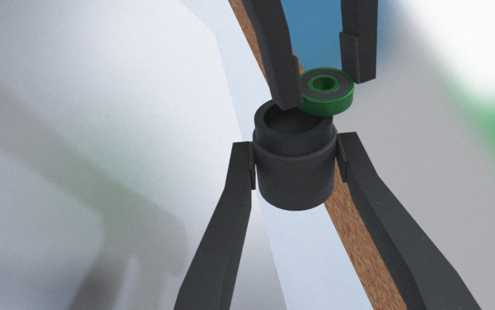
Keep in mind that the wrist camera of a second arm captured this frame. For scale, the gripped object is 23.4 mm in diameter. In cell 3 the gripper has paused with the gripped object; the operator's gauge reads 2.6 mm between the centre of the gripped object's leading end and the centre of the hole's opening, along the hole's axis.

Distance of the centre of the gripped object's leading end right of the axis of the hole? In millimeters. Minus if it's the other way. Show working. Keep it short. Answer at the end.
Leading end at (323, 97), hole at (293, 115)
Gap along the axis ≈ 2.6 mm
Pushed straight in, it lands at (323, 103)
Its miss has a component of 30.4 px right
Scale that way ≈ 2.51 px/mm
Offset = 30.4 / 2.51 = 12.1 mm
So: 12.1

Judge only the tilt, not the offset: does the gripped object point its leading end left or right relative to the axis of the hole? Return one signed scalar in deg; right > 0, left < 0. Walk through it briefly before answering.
Leading end at (323, 97)
10 mm back along its center line: (323, 77)
If it were straight, that would be at (323, 75)
The difference has a component of 0.1 px right
At about 2.62 px/mm, that's 0.1 / 2.62 = 0.0 mm
Its rear end leans asin(0.0 / 10) = 0° that way
So: 0

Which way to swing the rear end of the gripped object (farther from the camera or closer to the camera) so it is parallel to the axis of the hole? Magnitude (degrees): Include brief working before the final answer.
Leading end at (323, 97)
10 mm back along its center line: (323, 77)
If it were straight, that would be at (323, 75)
The difference has a component of 1.1 px closer to the camera
At about 1.3 px/mm, that's 1.1 / 1.3 = 0.8 mm
Its rear end leans asin(0.8 / 10) = 5° that way, so its leading end points farther from the camera
So: farther, 5 deg

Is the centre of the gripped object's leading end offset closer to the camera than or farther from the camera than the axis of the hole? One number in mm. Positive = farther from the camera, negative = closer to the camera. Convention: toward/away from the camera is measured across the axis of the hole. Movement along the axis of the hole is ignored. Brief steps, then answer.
Leading end at (323, 97), hole at (293, 115)
Gap along the axis ≈ 2.6 mm
Pushed straight in, it lands at (323, 103)
Its miss has a component of 11.7 px farther from the camera
Scale that way ≈ 1.4 px/mm
Offset = 11.7 / 1.4 = 8.4 mm
So: 8.4
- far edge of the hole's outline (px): (293, 99)
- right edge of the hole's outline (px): (323, 115)
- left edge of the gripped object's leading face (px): (294, 98)
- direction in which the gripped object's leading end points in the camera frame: [0.11, 0.70, 0.70]
